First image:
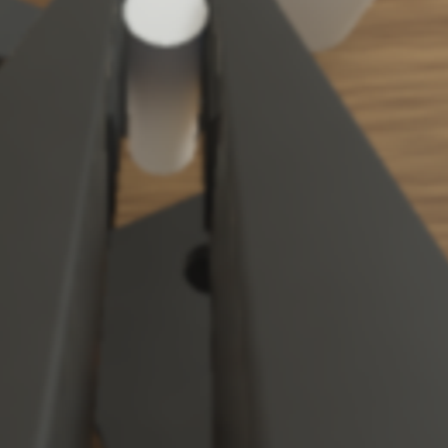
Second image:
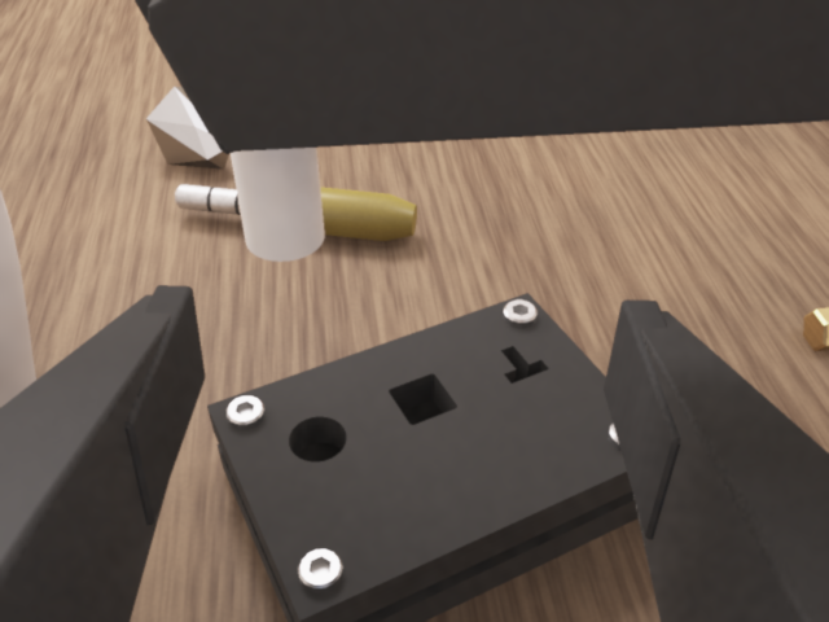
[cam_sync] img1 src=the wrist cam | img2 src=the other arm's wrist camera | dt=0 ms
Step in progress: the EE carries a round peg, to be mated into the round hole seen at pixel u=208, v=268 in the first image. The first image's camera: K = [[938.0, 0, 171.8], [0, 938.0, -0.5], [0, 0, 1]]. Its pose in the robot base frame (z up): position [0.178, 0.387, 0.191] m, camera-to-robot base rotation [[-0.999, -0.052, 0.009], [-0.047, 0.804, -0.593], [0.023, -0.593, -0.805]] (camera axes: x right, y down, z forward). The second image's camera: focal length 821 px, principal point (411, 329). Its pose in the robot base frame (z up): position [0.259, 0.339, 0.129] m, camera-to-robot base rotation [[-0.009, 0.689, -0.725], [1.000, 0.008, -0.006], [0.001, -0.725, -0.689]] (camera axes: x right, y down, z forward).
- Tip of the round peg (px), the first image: (161, 145)
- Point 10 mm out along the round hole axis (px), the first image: (212, 248)
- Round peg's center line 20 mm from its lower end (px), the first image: (164, 72)
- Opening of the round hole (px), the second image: (317, 438)
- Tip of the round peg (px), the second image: (285, 236)
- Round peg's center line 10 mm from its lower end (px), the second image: (275, 165)
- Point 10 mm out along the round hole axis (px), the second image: (312, 399)
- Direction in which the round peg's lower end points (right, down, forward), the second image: [0.00, 0.72, 0.69]
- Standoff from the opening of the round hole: 0.0503 m
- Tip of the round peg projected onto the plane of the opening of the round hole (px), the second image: (317, 485)
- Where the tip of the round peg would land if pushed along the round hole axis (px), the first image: (158, 270)

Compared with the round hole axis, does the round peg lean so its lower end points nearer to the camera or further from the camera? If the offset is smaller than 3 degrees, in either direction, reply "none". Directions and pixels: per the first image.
none

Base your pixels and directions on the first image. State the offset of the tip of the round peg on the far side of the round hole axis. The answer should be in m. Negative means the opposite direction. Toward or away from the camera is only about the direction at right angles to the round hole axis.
-0.0013

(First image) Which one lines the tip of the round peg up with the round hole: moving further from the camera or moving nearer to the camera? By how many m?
0.0013 m further

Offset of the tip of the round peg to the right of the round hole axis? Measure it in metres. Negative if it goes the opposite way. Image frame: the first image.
-0.0095

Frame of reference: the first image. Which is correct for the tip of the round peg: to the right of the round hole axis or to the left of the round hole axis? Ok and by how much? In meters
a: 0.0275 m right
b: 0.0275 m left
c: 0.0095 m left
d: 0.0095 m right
c

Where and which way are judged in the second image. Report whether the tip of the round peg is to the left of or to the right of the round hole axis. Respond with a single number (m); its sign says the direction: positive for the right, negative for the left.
-0.0010
